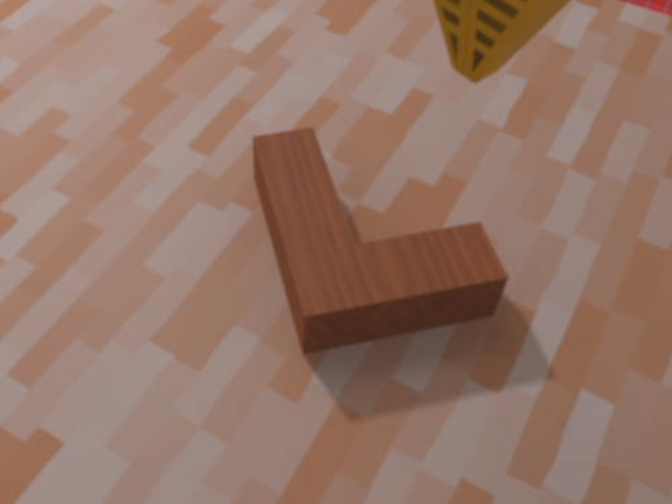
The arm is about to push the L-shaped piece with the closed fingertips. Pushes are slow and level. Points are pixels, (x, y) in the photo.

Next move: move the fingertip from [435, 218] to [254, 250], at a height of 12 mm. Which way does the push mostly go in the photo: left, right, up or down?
left

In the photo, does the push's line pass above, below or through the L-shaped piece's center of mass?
Above it

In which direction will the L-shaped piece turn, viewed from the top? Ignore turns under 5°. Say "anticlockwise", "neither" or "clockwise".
anticlockwise
